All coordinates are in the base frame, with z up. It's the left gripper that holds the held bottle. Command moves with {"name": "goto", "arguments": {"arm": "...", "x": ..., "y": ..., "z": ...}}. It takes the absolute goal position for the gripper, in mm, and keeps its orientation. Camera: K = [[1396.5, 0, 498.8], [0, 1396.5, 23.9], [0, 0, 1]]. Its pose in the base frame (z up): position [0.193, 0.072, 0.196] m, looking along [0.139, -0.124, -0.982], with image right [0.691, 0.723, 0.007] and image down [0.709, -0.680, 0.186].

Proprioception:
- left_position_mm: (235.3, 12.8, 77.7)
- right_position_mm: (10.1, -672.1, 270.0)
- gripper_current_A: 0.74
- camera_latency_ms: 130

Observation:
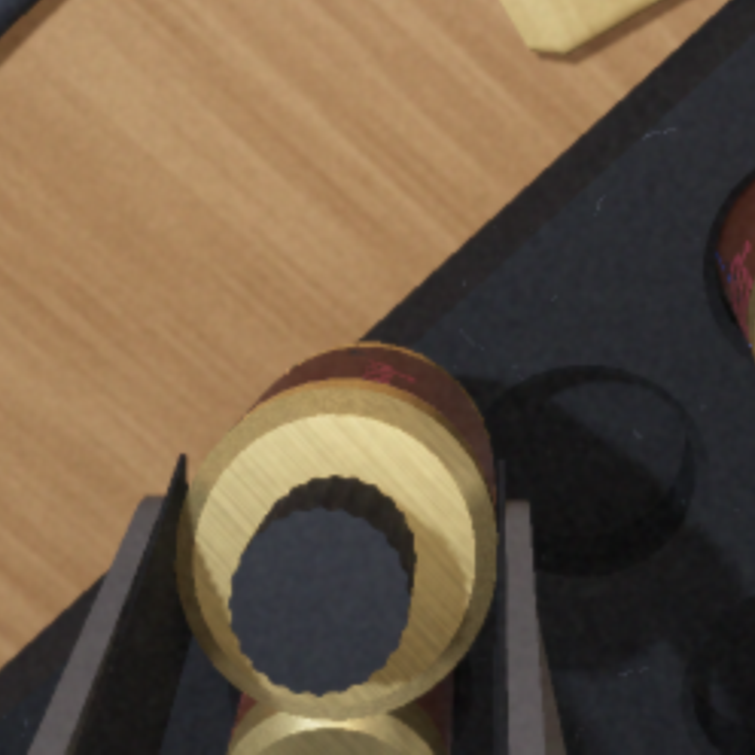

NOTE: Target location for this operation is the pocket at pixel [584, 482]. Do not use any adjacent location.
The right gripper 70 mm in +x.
{"name": "goto", "arguments": {"arm": "right", "x": 80.1, "y": -672.1, "z": 270.0}}

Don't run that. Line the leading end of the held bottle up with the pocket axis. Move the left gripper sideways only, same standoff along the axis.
{"name": "goto", "arguments": {"arm": "left", "x": 266.3, "y": 20.0, "z": 77.7}}
